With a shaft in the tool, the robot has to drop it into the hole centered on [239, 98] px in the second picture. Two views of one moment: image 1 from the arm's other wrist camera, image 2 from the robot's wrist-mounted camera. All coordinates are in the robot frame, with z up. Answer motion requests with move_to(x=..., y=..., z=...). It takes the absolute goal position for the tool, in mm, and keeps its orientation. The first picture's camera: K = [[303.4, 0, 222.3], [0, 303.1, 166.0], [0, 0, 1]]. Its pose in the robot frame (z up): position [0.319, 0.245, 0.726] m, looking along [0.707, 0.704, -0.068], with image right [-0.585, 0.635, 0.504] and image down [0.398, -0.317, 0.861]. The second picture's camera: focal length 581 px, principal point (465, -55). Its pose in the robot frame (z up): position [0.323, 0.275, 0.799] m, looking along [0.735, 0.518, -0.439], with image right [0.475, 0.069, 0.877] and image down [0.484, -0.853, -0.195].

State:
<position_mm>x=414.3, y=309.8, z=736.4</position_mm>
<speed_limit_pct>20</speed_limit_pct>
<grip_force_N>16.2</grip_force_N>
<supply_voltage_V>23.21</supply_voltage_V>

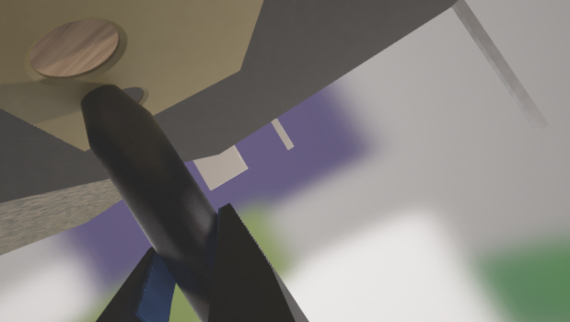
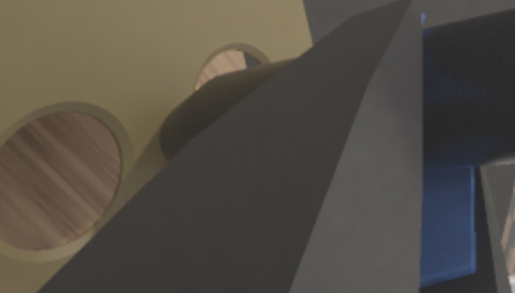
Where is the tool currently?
x=414.3, y=309.8, z=736.4
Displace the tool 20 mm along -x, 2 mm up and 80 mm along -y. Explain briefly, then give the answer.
Now at x=414.3, y=309.8, z=736.4
Move by x=-20.0, y=-80.0, z=2.0
x: 414.3 - 20.0 = 394.3
y: 309.8 - 80.0 = 229.8
z: 736.4 + 2.0 = 738.4
Answer: move_to(x=394.3, y=229.8, z=738.4)
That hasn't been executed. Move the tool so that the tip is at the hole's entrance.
move_to(x=425.5, y=322.0, z=735.8)
